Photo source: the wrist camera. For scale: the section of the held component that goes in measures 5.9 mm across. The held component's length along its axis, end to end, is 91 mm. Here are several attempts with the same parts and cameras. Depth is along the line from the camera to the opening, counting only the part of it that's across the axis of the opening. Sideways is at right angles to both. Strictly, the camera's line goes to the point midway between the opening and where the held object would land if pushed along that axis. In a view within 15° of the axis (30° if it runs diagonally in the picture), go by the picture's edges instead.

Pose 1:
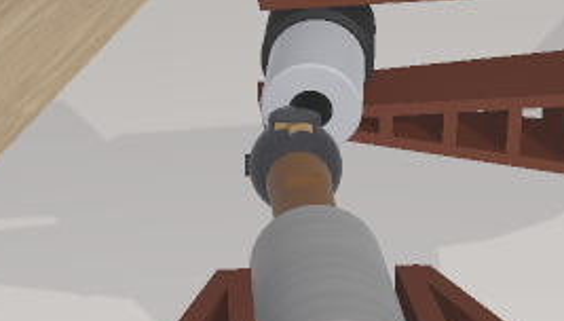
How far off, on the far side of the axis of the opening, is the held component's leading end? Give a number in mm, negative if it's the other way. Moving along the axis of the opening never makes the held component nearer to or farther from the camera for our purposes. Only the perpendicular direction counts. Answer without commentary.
2

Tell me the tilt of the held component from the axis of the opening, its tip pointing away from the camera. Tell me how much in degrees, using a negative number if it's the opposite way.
15.7
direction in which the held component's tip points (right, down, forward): [0.05, -0.29, 0.96]
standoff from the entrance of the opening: 1 mm

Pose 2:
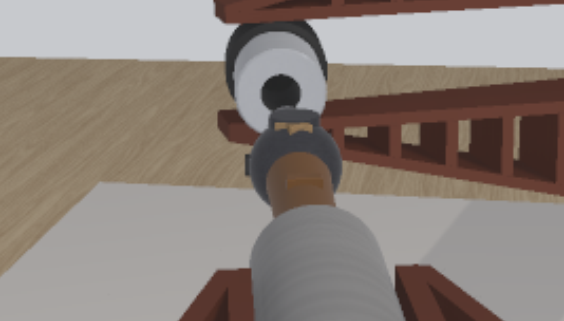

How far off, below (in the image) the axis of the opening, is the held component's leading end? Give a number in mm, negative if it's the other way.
0

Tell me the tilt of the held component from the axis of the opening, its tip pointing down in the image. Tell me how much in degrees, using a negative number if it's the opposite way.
0.0
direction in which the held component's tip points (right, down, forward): [0.05, -0.29, 0.96]

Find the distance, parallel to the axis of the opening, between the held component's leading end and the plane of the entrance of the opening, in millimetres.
Hard to tell when looking along the axis: probably 16 to 38 mm. A look from the side would settle it.

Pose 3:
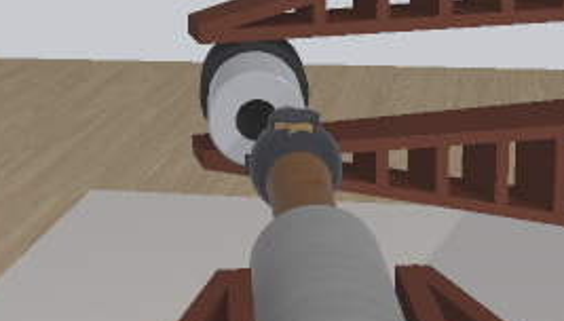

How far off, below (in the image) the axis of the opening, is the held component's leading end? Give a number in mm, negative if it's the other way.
0

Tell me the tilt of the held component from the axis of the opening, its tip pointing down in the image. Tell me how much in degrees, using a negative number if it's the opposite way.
0.0
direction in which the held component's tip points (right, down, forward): [0.05, -0.29, 0.96]

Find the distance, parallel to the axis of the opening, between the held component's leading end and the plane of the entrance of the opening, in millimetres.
Hard to tell when looking along the axis: probably 0 to 21 mm. A look from the side would settle it.

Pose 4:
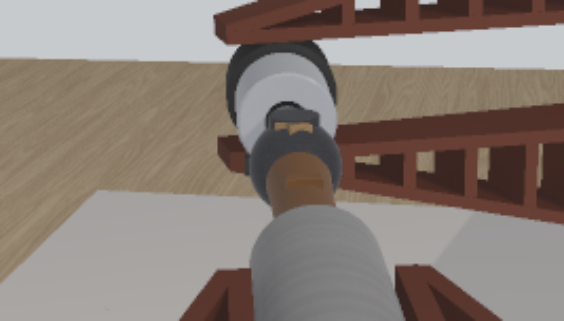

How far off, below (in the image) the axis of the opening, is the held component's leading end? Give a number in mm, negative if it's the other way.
0

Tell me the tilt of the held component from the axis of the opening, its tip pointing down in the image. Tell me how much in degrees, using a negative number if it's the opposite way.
0.0
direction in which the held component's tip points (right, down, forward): [0.05, -0.29, 0.96]

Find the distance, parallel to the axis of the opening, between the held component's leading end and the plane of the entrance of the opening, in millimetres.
Hard to tell when looking along the axis: probably 0 to 18 mm. A look from the side would settle it.

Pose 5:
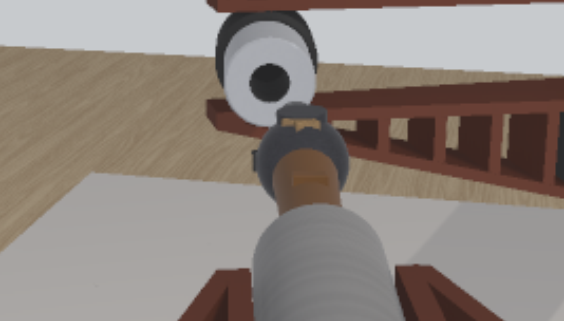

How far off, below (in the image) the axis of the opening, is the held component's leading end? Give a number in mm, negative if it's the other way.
1

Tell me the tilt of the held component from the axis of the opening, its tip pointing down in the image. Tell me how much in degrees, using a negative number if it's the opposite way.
-0.5
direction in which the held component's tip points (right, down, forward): [0.06, -0.30, 0.95]

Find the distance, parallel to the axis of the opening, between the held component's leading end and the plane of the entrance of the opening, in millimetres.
Hard to tell when looking along the axis: probably 15 to 38 mm. A look from the side would settle it.

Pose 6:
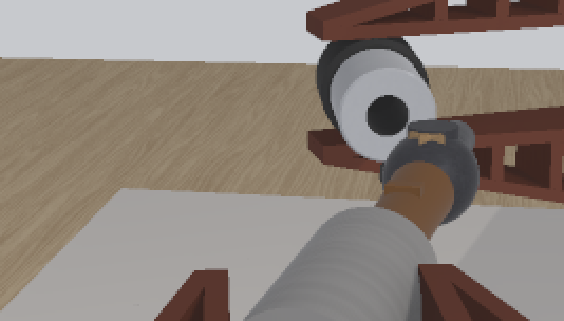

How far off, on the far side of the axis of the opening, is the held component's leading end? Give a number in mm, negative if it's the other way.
5

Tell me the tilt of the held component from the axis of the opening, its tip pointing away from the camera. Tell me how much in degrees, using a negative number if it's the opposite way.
10.8
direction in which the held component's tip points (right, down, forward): [0.36, -0.25, 0.90]
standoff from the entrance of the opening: 11 mm

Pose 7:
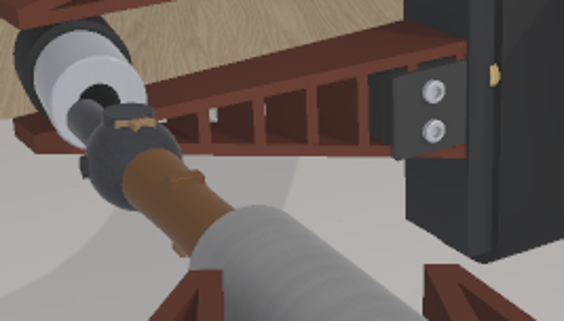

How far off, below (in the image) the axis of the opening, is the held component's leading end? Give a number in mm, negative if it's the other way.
0

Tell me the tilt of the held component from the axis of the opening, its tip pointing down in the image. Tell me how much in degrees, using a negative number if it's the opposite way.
2.2
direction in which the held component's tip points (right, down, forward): [-0.34, -0.30, 0.89]
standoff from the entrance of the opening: 7 mm

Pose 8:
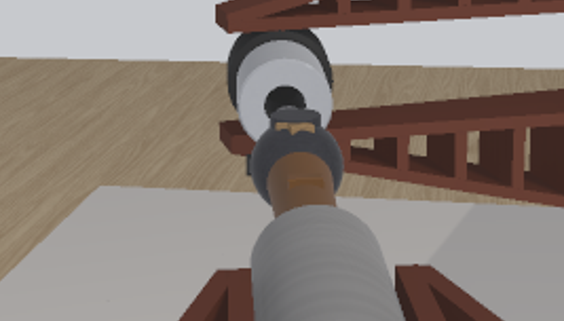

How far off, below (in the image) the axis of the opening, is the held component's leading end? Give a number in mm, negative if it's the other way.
0

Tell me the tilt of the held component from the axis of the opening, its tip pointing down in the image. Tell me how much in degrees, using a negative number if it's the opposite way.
0.0
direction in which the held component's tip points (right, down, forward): [0.05, -0.29, 0.96]

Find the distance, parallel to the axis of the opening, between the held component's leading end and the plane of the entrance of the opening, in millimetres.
Hard to tell when looking along the axis: probably 8 to 30 mm. A look from the side would settle it.
